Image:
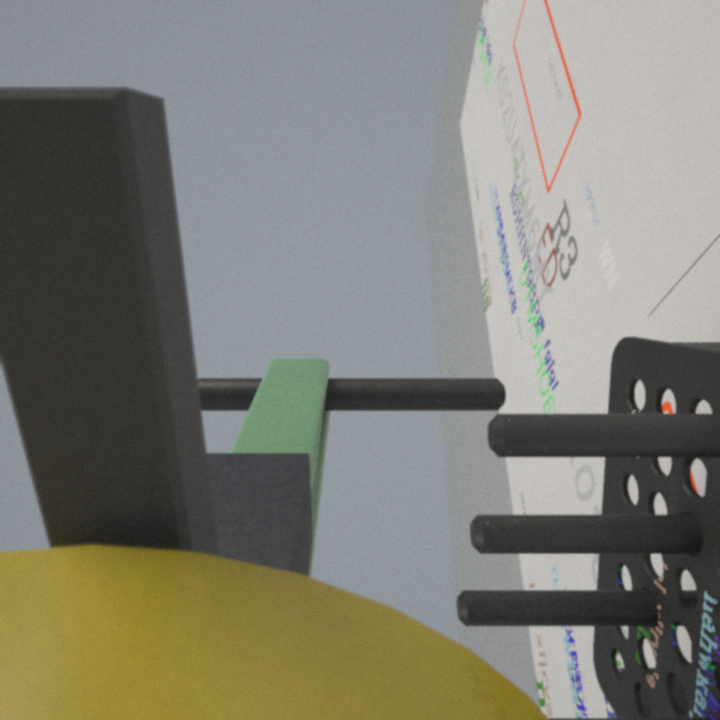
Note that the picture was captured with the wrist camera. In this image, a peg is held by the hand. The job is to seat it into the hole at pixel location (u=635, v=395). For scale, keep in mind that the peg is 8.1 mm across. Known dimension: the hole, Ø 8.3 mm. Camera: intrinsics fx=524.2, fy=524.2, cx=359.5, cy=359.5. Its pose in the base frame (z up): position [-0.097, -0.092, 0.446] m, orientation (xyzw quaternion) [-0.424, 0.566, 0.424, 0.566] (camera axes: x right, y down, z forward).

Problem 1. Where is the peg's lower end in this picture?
(503, 394)

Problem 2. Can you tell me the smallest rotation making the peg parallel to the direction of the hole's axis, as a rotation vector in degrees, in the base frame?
[0, 0, 0]

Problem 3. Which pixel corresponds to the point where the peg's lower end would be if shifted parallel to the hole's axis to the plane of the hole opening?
(645, 394)

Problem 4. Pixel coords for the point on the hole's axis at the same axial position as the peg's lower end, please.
(497, 395)

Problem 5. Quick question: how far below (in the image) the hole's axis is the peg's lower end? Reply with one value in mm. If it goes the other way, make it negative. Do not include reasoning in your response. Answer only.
-0.2

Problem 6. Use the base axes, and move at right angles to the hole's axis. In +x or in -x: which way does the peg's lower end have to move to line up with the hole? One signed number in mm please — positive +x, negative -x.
0.9

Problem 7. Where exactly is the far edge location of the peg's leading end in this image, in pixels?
(500, 394)

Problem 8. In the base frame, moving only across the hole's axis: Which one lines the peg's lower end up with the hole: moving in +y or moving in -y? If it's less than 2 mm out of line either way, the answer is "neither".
+y

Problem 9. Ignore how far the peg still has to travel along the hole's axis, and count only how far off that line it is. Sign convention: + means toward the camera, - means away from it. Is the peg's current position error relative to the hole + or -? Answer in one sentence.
The error is +.

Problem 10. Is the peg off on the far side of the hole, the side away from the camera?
No

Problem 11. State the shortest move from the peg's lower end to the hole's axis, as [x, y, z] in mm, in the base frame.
[0.9, 4.9, 0.0]

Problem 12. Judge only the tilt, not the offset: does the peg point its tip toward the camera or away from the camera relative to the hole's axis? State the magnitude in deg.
0 deg

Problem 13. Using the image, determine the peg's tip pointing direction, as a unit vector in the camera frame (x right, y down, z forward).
[1.00, 0.00, 0.00]

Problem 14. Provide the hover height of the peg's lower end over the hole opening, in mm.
35.3
